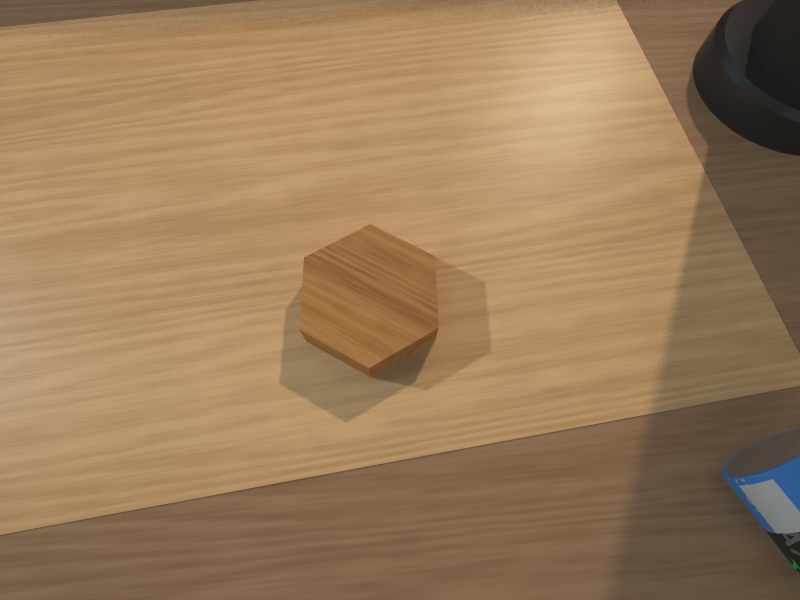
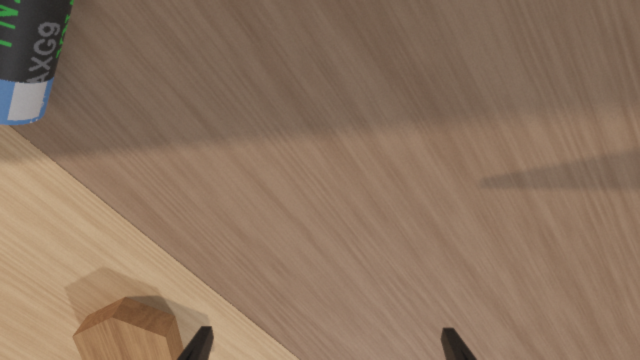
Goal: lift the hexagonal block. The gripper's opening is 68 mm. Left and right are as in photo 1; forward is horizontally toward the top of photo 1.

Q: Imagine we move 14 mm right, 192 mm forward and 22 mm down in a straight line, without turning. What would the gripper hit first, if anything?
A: Nothing
